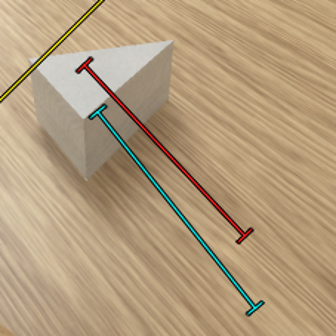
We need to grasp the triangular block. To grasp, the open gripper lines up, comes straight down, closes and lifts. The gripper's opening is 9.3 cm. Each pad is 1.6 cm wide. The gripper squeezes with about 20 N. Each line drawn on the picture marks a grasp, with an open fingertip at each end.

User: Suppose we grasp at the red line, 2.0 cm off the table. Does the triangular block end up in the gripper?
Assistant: Yes
